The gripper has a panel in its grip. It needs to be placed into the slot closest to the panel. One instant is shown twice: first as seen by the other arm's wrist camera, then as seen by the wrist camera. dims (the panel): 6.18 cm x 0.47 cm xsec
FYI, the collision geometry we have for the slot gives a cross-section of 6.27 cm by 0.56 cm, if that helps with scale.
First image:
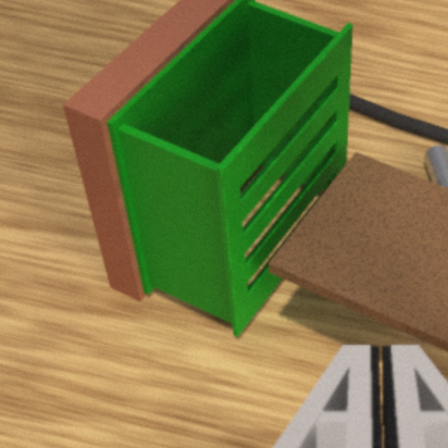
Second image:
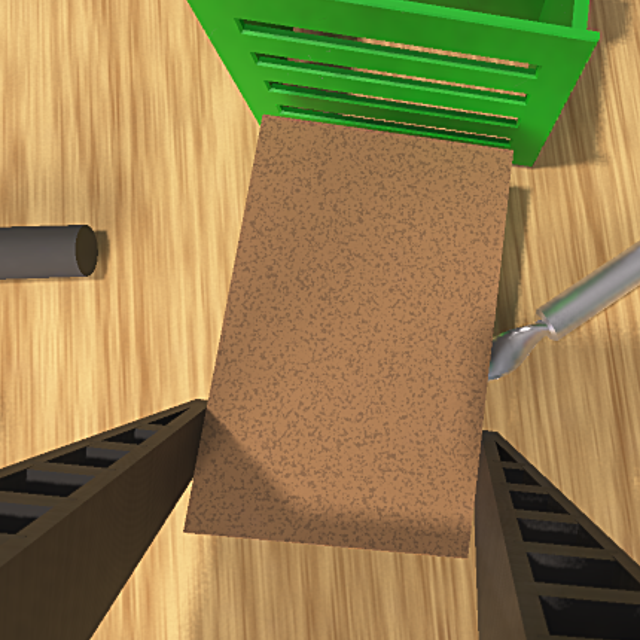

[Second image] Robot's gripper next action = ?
It's lined up and straight, so push it straight in.
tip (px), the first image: (314, 209)
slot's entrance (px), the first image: (293, 200)
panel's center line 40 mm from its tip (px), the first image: (416, 252)
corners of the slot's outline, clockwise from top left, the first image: (336, 142), (336, 153), (246, 264), (246, 253)
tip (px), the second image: (390, 135)
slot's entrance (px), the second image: (394, 104)
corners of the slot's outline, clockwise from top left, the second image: (266, 81), (518, 119), (515, 126), (270, 90)
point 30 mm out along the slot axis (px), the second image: (377, 219)
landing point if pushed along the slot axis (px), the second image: (395, 104)
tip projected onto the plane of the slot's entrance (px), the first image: (293, 200)
